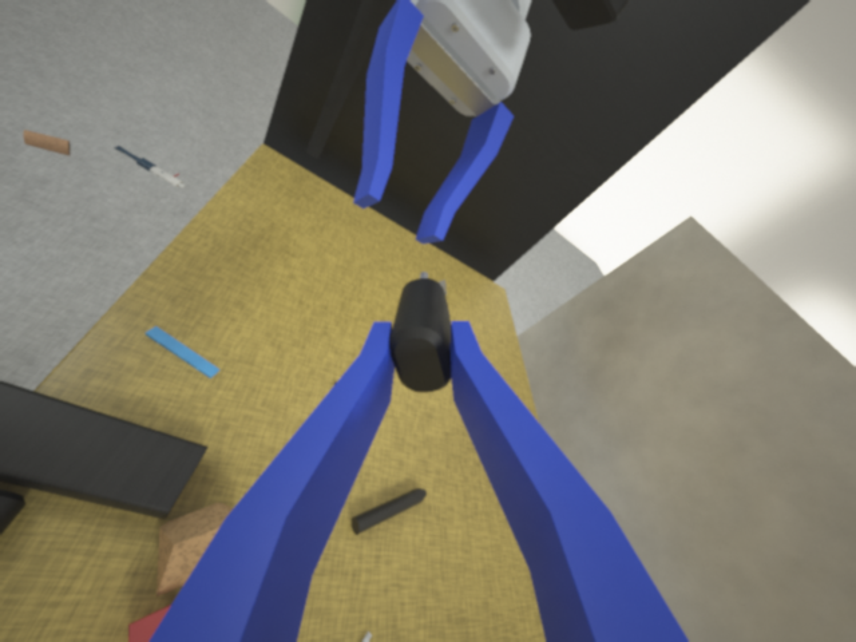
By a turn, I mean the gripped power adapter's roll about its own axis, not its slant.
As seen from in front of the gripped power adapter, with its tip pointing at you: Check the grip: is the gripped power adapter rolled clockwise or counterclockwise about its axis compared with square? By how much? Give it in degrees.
12.6° clockwise
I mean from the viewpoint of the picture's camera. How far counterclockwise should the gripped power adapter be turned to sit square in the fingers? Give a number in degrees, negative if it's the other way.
-12.6
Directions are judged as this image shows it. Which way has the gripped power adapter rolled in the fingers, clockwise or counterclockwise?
Counterclockwise
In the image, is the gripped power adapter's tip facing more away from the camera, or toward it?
Away
